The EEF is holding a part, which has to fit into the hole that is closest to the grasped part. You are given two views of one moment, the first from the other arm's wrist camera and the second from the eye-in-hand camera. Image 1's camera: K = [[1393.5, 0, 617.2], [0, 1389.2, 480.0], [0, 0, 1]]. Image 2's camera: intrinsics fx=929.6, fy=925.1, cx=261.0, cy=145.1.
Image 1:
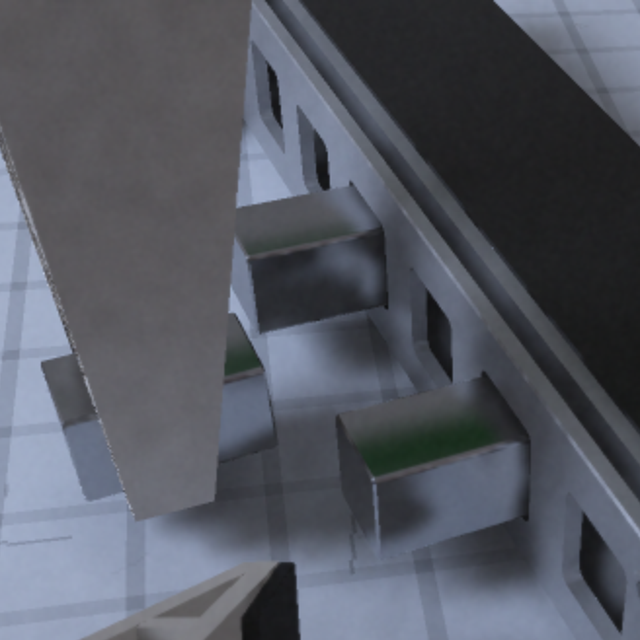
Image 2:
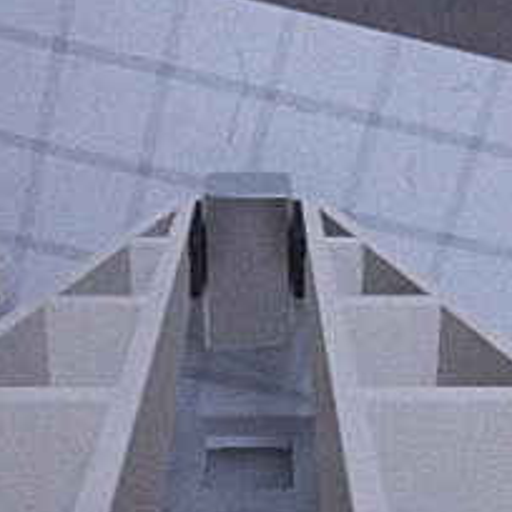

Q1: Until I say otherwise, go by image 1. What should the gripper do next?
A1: It's lined up and straight, so guide it straight in.

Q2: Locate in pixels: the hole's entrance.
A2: [431, 337]

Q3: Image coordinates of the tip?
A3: [257, 379]

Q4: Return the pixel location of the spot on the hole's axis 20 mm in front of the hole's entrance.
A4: [319, 365]

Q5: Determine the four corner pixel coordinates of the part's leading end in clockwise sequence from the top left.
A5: [235, 312], [265, 369], [278, 445], [249, 388]

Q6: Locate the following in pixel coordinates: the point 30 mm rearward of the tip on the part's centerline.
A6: [69, 430]

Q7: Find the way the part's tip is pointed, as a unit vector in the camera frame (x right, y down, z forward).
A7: [0.89, -0.30, 0.36]

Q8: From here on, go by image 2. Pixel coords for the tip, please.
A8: [248, 330]

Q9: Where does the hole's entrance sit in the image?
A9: [247, 461]

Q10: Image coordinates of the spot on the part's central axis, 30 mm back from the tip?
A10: [247, 188]

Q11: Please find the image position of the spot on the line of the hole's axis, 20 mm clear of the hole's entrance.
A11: [247, 376]

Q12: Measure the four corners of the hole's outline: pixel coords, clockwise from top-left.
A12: [205, 436], [291, 436], [294, 489], [200, 489]

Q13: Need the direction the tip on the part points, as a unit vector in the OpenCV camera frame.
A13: [0.00, 0.97, 0.23]

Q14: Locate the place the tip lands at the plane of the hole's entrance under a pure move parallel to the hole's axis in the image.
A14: [248, 461]

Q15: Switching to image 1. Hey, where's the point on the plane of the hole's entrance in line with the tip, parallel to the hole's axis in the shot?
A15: [430, 336]
